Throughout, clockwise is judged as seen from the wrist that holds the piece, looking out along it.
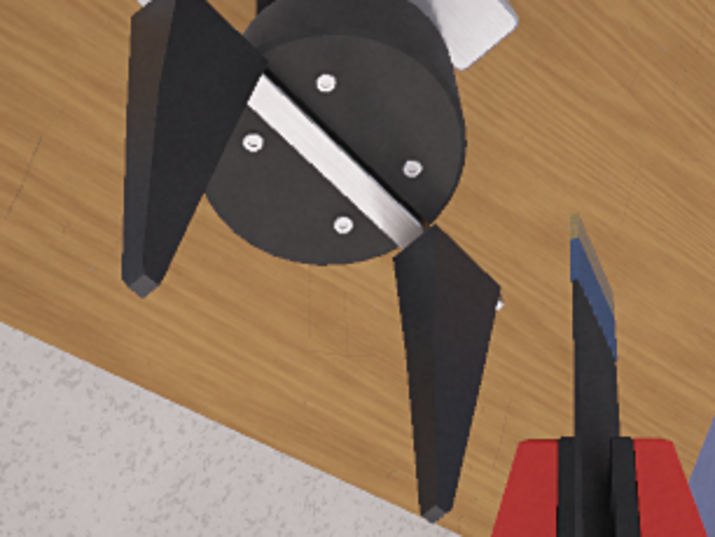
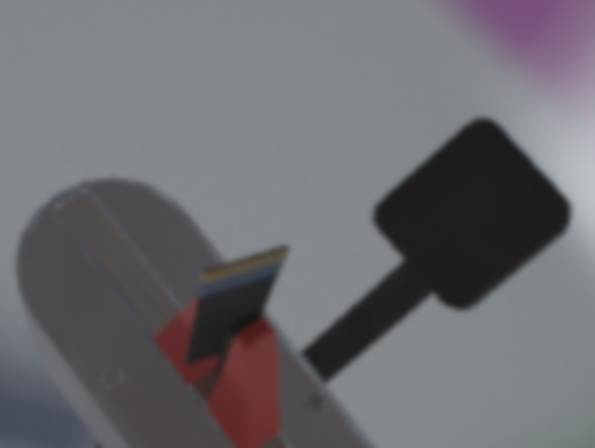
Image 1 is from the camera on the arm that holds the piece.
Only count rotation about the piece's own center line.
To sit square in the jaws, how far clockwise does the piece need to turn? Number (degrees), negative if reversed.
18
